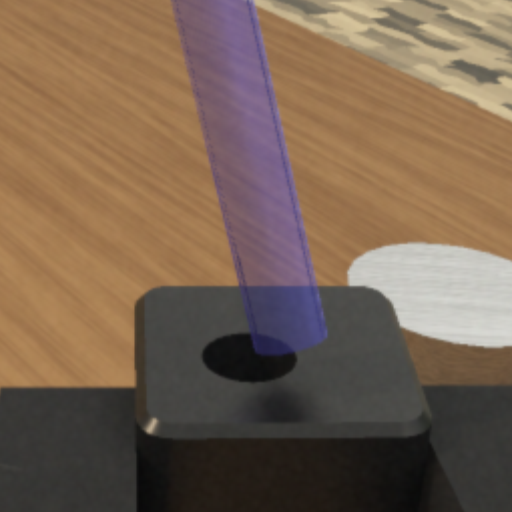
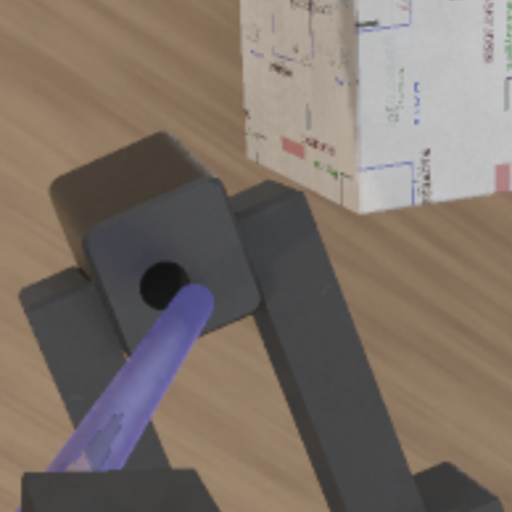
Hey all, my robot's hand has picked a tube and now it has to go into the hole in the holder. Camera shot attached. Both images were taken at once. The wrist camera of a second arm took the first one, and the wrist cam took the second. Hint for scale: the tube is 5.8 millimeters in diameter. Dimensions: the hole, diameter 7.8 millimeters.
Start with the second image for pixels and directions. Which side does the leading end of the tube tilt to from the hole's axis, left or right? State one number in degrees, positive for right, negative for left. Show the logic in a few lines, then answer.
Leading end at (194, 303)
50 mm back along its center line: (154, 364)
If it were straight, that would be at (288, 423)
The difference has a component of 131.8 px left
At about 7.93 px/mm, that's 131.8 / 7.93 = 16.6 mm
Its tail end leans asin(16.6 / 50) = 19° that way, so its leading end points right
Final answer: 19

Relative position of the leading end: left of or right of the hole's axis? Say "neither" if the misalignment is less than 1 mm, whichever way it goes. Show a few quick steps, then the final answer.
Leading end at (194, 303), hole at (164, 285)
Gap along the axis ≈ 3.4 mm
Pushed straight in, it lands at (189, 296)
Its miss has a component of 25.4 px right
Scale that way ≈ 6.45 px/mm
Offset = 25.4 / 6.45 = 3.9 mm
Final answer: right

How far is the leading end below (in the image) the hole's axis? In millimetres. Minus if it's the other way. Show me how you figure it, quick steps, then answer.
Leading end at (194, 303), hole at (164, 285)
Gap along the axis ≈ 3.4 mm
Pushed straight in, it lands at (189, 296)
Its miss has a component of 11.3 px down in the image
Scale that way ≈ 6.34 px/mm
Offset = 11.3 / 6.34 = 1.8 mm
Final answer: 1.8

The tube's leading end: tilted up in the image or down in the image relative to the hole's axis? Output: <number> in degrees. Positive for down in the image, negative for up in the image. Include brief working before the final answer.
Leading end at (194, 303)
50 mm back along its center line: (154, 364)
If it were straight, that would be at (288, 423)
The difference has a component of 53.9 px up in the image
At about 7.63 px/mm, that's 53.9 / 7.63 = 7.1 mm
Its tail end leans asin(7.1 / 50) = 8° that way, so its leading end points down in the image
Final answer: 8
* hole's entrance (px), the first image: (249, 357)
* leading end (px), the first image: (291, 341)
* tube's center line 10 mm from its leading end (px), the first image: (262, 219)
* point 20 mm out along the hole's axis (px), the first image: (261, 125)
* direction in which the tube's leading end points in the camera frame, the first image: [0.24, 0.92, 0.31]
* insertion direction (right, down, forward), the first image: [-0.02, 0.83, 0.55]
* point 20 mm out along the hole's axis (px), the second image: (195, 326)
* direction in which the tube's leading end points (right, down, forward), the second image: [0.26, -0.24, 0.94]
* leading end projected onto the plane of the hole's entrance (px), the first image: (288, 377)

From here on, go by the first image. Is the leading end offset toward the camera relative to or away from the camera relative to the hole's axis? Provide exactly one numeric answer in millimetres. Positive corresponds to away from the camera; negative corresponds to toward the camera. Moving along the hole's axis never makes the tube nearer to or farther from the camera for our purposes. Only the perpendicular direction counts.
-2.8

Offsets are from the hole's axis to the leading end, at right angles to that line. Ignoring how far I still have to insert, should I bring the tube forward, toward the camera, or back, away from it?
I should bring it back.
